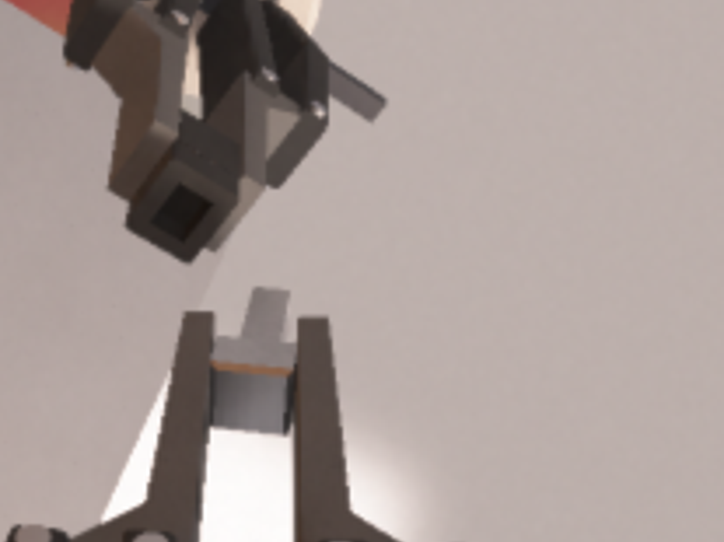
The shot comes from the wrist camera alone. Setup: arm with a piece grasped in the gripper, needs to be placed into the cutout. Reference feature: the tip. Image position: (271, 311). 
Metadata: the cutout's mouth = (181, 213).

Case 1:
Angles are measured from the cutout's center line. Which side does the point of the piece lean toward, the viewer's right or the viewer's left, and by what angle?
The viewer's right, 8°
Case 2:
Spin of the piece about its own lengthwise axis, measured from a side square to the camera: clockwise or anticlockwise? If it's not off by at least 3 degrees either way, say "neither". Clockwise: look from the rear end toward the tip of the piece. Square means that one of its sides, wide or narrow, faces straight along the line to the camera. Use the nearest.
Anticlockwise
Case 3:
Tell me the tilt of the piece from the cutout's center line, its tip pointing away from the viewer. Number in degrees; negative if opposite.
5
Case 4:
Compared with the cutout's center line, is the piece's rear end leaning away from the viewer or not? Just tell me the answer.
No
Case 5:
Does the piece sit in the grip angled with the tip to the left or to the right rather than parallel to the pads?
Right
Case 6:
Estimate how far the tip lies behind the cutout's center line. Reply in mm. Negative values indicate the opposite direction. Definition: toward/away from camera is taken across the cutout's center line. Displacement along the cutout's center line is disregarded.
14
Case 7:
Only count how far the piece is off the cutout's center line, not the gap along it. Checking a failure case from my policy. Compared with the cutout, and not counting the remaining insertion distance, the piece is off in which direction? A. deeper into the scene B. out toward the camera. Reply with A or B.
A
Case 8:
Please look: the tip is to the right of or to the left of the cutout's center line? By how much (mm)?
Right, 17 mm
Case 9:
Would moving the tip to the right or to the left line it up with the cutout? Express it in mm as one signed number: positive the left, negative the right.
17
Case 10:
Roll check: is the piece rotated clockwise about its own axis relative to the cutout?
No
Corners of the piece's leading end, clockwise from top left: (253, 286), (291, 290), (288, 334), (251, 331)
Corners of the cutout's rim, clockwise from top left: (179, 182), (214, 203), (183, 243), (149, 222)
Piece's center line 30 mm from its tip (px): (250, 399)
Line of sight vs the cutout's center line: 29 degrees
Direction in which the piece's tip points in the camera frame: [0.11, -0.36, 0.93]
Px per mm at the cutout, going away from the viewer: 4.7
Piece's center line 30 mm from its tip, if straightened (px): (275, 414)
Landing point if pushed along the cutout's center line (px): (269, 278)
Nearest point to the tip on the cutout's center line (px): (178, 243)
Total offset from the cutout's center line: 22 mm
